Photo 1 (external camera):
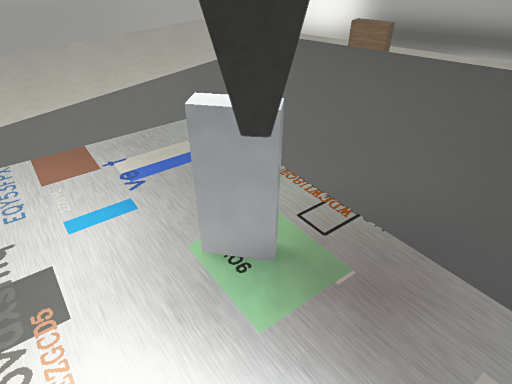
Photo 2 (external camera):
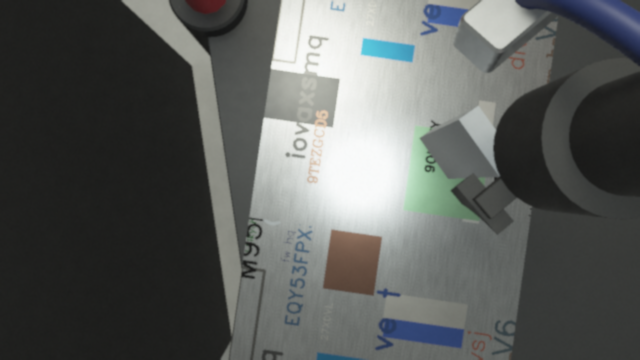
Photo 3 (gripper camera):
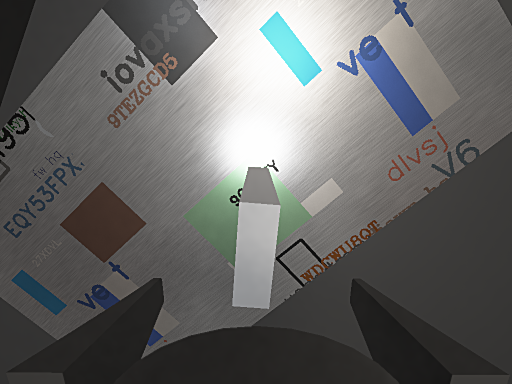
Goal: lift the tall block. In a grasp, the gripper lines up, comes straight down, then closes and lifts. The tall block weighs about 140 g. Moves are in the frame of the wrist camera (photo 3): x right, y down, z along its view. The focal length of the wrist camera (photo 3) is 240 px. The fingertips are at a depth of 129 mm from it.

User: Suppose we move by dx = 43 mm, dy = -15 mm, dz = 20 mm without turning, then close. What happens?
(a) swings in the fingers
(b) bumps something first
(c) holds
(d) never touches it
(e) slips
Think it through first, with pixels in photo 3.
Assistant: Open fingertips: (244, 252) and (408, 253)
Their height above the table: 107 mm
Way in: a finger hits the tall block at (243, 281).
Answer: b

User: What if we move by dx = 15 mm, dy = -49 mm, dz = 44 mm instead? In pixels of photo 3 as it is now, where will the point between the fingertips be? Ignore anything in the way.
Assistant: (277, 196)

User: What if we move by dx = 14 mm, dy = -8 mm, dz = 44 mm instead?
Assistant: (276, 253)
